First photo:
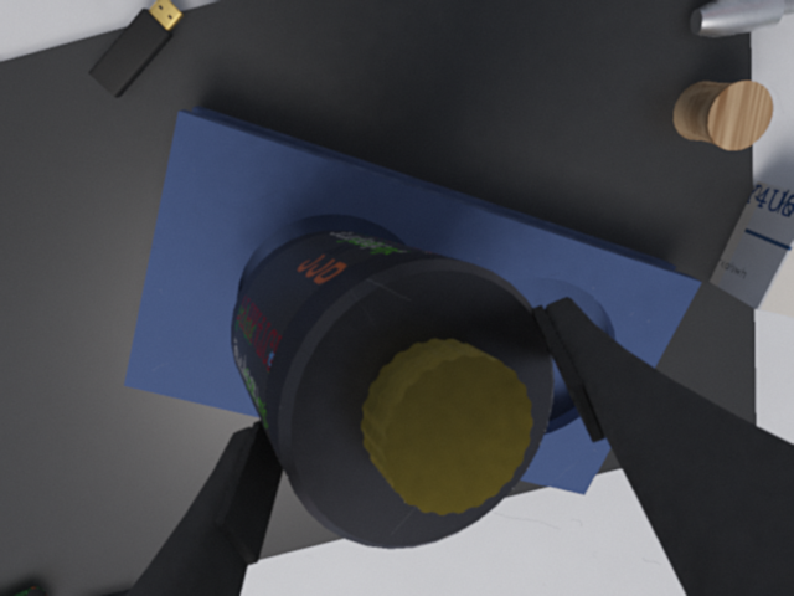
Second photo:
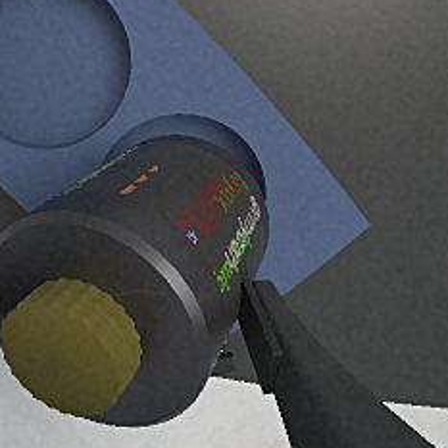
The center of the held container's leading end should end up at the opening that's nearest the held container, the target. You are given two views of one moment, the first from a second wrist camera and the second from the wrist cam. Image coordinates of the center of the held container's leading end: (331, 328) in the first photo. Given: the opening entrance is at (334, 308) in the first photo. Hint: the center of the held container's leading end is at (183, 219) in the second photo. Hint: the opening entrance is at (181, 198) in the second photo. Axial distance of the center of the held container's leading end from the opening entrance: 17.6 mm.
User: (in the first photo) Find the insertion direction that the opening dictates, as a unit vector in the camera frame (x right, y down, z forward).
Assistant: [-0.07, -0.37, 0.93]

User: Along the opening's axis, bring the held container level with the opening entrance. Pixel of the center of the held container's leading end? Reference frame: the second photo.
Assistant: (182, 201)

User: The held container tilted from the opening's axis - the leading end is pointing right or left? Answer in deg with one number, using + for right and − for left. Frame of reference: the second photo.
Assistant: 20.6

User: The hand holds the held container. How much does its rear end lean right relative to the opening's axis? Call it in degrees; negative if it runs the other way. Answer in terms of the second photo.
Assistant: -20.6

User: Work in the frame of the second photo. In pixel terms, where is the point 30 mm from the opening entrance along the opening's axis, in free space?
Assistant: (183, 232)

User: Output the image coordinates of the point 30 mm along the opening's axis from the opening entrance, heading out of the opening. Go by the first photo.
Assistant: (332, 347)

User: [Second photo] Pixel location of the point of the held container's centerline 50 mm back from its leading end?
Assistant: (124, 287)

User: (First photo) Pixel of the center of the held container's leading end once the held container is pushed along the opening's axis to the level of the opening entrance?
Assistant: (332, 307)

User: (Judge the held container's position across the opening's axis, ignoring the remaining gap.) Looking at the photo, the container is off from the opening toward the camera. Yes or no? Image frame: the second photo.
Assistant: No

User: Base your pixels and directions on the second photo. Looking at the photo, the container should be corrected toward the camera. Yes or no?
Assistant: Yes

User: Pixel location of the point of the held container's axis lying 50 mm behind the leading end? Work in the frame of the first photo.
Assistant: (389, 376)

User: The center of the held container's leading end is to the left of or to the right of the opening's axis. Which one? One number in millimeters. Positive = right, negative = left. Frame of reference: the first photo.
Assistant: -0.9

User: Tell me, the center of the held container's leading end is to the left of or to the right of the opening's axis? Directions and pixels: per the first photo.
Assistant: Left
